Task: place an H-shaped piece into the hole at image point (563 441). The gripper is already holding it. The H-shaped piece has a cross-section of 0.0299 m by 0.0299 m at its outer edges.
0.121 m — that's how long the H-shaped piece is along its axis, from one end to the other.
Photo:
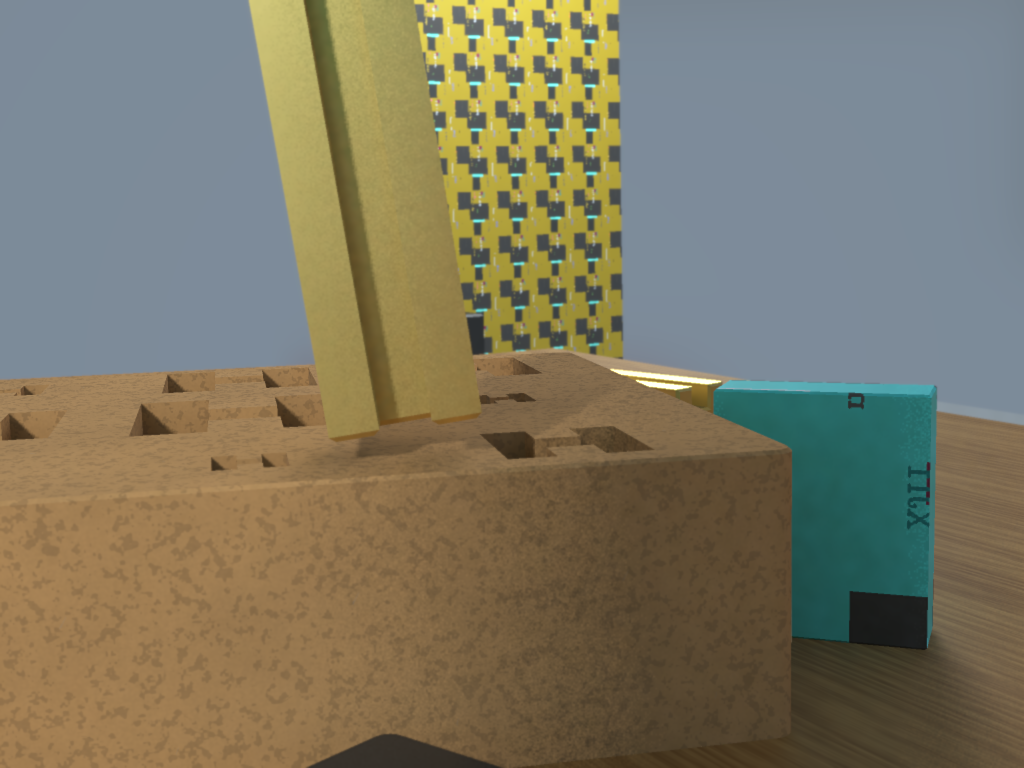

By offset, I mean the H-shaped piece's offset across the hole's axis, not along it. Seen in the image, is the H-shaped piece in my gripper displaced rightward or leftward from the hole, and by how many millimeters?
Leftward, 32.3 mm
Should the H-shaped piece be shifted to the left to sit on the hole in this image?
No
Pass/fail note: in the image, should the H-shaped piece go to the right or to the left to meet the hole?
To the right
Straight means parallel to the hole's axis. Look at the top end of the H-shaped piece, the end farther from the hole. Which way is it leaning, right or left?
Left
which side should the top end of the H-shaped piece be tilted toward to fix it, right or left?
right
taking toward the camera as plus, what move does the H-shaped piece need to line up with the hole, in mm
-5.5 mm
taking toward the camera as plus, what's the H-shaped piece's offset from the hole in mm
+5.5 mm
